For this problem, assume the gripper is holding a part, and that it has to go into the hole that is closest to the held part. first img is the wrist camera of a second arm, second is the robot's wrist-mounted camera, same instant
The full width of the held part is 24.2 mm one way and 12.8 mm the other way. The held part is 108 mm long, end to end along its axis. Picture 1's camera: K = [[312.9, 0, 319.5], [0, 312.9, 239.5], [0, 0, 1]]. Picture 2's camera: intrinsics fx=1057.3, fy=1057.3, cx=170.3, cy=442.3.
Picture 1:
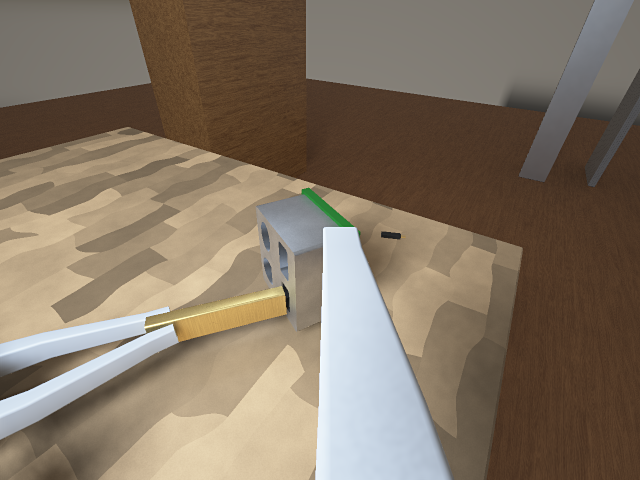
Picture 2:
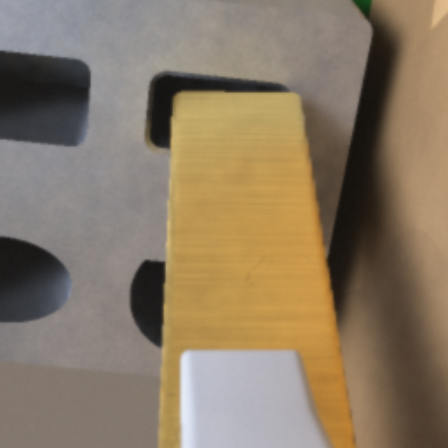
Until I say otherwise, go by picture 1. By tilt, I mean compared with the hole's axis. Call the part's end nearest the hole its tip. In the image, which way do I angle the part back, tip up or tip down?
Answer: Tip up
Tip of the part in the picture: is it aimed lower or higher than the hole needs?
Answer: lower
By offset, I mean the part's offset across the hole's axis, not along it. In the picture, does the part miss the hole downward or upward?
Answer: It misses downward in the picture.
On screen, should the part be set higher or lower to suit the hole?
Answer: higher
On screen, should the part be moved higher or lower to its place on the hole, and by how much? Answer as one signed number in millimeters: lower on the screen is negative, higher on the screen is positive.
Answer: +2.2 mm
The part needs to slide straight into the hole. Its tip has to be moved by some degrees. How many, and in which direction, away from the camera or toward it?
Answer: 6.7 degrees, away from the camera.
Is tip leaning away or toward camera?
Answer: toward
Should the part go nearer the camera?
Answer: Yes
